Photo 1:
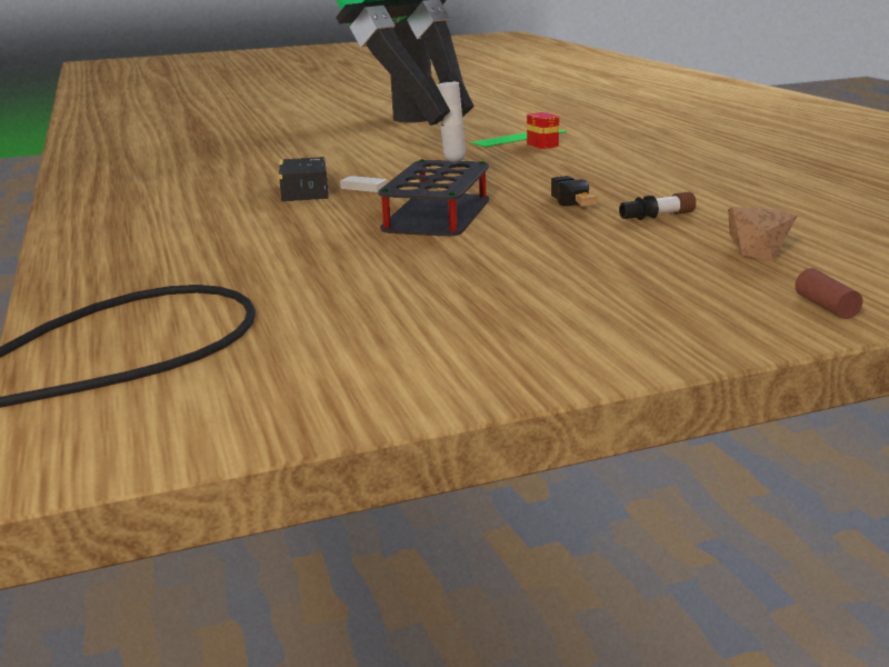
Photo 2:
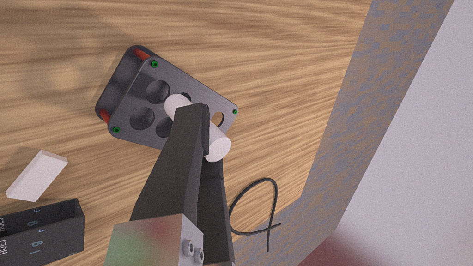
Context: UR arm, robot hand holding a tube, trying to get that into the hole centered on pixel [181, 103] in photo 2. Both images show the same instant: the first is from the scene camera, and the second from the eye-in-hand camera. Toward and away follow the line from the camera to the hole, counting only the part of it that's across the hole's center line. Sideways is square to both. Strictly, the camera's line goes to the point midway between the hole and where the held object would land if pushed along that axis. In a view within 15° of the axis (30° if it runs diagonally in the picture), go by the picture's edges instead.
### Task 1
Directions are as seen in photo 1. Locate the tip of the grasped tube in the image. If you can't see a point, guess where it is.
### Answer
(455, 162)
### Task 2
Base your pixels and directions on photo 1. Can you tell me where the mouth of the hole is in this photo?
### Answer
(452, 173)
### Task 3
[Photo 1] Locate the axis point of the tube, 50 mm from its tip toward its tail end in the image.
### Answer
(448, 89)
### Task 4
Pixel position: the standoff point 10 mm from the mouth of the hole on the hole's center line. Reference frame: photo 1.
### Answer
(451, 158)
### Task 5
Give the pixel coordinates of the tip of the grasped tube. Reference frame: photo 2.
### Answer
(171, 100)
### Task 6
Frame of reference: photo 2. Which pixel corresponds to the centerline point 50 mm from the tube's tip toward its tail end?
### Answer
(214, 145)
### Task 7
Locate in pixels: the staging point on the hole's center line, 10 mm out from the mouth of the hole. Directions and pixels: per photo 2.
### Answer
(188, 109)
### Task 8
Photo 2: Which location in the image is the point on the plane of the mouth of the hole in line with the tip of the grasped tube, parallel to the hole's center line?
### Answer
(168, 97)
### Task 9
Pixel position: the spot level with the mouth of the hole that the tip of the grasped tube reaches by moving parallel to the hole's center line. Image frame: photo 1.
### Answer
(456, 169)
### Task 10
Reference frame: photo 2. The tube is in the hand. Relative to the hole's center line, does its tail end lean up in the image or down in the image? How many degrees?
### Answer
down, 5°
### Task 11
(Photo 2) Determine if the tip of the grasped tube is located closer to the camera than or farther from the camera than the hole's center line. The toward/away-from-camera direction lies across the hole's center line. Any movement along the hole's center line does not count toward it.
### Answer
closer
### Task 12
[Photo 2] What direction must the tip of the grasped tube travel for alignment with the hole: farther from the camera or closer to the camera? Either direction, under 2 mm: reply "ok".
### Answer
farther
